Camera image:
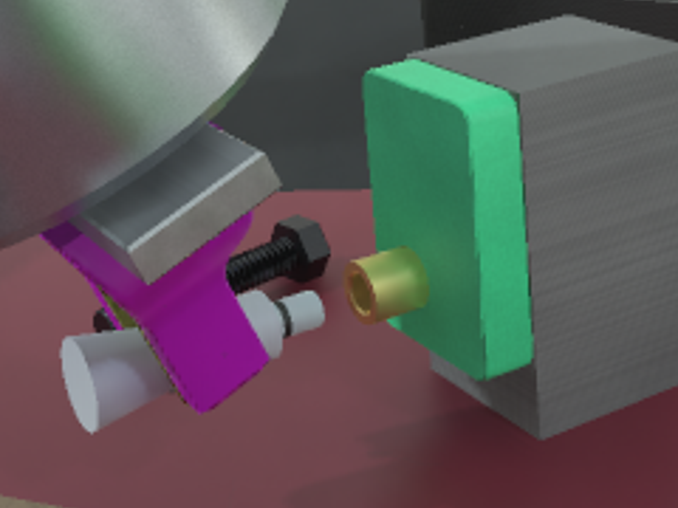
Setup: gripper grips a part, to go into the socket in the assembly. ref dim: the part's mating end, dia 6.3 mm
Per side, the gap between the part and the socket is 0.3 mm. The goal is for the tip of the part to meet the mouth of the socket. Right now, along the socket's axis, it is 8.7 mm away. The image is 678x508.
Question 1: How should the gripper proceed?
It's lined up and straight, so guide it straight in.

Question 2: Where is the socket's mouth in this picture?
(359, 293)

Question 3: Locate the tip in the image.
(315, 308)

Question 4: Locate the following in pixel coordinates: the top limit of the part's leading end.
(309, 289)

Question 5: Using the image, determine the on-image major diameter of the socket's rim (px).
40

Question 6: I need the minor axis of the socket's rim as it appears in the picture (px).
18

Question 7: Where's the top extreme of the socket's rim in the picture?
(353, 274)

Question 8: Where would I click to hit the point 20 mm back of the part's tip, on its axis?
(208, 342)

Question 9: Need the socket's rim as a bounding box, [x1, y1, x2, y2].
[349, 274, 370, 313]

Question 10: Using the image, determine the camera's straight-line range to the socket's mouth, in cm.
26.2 cm

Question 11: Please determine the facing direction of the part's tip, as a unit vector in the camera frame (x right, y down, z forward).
[0.87, -0.18, 0.46]

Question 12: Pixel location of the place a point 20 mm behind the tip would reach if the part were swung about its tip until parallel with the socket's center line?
(208, 342)

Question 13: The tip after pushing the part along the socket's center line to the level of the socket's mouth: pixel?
(359, 293)
